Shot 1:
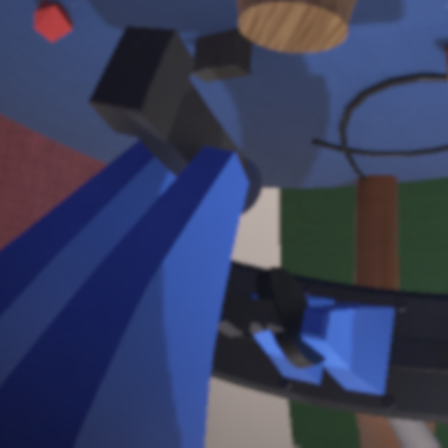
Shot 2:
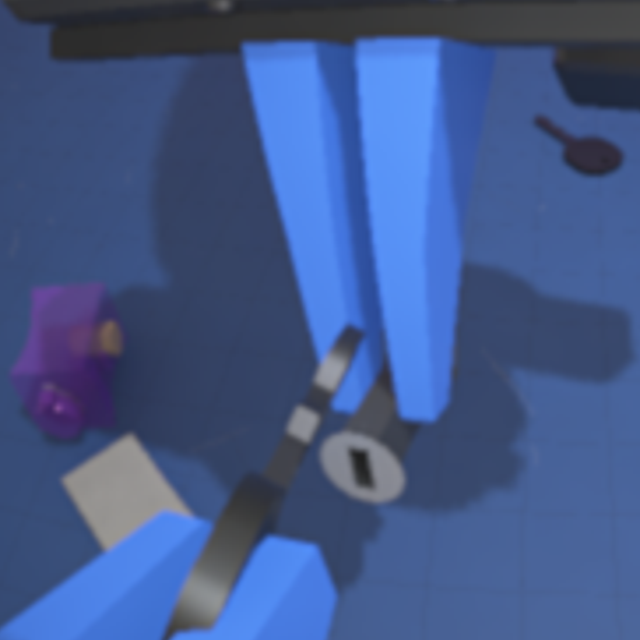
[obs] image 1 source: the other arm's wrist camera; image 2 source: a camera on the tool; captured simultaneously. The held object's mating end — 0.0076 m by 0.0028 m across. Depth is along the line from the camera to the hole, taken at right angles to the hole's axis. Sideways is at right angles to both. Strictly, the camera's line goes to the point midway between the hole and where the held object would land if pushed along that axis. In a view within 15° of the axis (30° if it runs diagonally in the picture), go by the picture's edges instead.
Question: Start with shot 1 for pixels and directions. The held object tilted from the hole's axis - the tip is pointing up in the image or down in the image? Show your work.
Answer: Tip at (216, 316)
50 mm back along its center line: (301, 317)
If it were straight, that would be at (301, 348)
The difference has a component of 31.1 px up in the image
At about 3.57 px/mm, that's 31.1 / 3.57 = 8.7 mm
Its tail end leans asin(8.7 / 50) = 10° that way, so its tip points down in the image
=> down

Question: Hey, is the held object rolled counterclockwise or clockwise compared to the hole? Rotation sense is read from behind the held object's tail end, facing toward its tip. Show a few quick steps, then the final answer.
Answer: Across its tip, its midline runs from (214, 310) to (218, 322)
Matched to the hole, that would run from (217, 310) to (216, 322)
So it's rolled about 25° clockwise
=> clockwise

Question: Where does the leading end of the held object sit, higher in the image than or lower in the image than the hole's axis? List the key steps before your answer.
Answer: Tip at (216, 316), hole at (228, 185)
Gap along the axis ≈ 0.4 mm
Pushed straight in, it lands at (215, 315)
Its miss has a component of 130.9 px down in the image
Scale that way ≈ 5.15 px/mm
Offset = 130.9 / 5.15 = 25.4 mm
=> lower

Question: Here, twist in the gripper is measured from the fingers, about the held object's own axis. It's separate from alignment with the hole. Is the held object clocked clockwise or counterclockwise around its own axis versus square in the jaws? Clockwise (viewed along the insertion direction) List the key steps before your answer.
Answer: Across its tip, its midline runs from (214, 310) to (218, 322)
Square in the fingers, that would run from (217, 310) to (215, 322)
So it's rolled about 30° clockwise
=> clockwise
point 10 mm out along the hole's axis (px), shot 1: (247, 205)
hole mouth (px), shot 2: (361, 468)
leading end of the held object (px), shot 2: (354, 331)
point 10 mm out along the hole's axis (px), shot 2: (337, 513)
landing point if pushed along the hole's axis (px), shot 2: (356, 330)

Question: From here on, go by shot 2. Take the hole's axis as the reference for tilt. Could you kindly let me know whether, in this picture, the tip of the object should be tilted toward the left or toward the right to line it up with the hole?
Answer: The tip should be tilted toward the right.

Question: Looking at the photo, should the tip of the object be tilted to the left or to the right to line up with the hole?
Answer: To the right.
